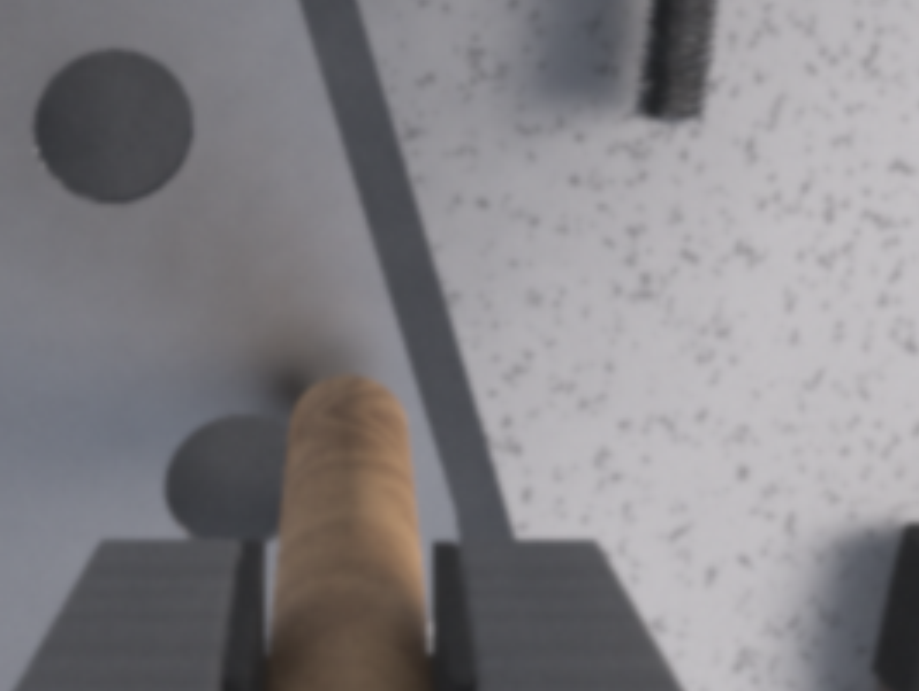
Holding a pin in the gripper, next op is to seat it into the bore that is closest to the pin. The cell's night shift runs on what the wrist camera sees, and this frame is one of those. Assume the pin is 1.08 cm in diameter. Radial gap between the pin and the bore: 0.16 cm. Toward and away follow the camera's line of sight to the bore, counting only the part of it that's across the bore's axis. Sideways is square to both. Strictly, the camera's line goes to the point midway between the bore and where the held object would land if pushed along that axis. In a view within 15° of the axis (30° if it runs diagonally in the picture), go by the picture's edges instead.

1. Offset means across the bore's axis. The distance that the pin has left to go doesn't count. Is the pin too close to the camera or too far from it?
Too close
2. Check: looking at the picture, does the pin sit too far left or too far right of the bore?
Too far right
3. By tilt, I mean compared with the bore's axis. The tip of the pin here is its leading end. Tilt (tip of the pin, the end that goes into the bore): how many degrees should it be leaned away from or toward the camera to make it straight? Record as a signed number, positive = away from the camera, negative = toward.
-10.8°
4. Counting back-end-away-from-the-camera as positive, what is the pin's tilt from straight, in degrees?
-10.8 degrees
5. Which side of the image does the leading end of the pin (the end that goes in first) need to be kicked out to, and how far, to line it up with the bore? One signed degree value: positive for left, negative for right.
8.8°
